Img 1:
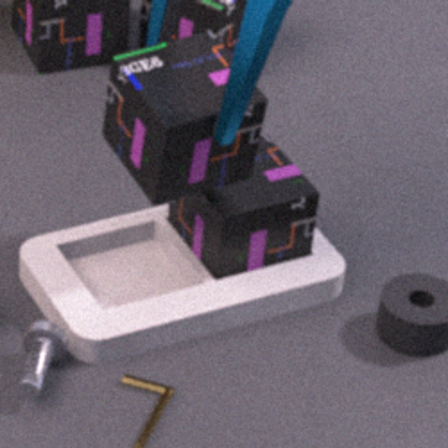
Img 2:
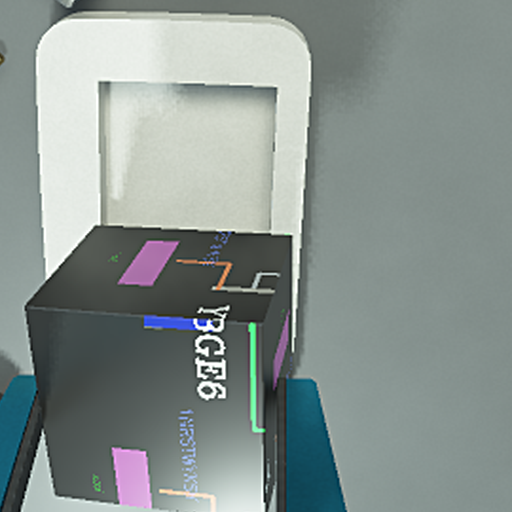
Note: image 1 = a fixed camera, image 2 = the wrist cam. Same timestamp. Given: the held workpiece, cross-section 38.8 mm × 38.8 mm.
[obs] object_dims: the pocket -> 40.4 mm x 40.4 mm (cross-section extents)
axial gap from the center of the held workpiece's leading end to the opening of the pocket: 37.7 mm

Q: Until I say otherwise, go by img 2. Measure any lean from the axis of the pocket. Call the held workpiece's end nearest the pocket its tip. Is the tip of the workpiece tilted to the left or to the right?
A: The tip is tilted to the right.

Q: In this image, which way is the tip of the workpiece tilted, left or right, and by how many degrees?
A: Right, 8 degrees
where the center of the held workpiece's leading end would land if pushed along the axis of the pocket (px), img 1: (168, 243)
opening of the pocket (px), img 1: (129, 264)

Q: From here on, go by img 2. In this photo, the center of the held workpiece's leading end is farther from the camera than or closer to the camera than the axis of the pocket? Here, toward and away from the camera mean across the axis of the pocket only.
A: farther

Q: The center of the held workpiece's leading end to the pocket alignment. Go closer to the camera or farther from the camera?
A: closer
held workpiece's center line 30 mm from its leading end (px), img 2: (157, 400)
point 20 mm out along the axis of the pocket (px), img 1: (132, 218)
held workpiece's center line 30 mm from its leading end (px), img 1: (187, 91)
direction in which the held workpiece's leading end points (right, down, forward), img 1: [-0.09, 0.63, 0.77]
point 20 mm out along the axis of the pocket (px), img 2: (176, 199)
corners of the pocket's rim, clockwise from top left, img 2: (97, 80), (277, 86), (269, 252), (101, 245)
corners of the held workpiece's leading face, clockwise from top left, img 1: (101, 135), (197, 109), (251, 178), (153, 207)
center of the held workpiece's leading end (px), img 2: (196, 319)
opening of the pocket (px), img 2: (185, 168)

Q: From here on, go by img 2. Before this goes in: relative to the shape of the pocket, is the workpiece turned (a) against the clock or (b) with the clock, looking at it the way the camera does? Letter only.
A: a

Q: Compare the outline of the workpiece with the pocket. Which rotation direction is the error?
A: Counterclockwise
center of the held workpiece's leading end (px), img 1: (176, 157)
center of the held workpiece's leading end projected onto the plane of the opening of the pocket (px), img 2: (209, 243)

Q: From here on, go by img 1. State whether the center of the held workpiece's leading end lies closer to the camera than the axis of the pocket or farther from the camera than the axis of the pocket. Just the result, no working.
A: farther

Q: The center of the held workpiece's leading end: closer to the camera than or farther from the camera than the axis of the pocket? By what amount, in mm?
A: farther, 13.9 mm
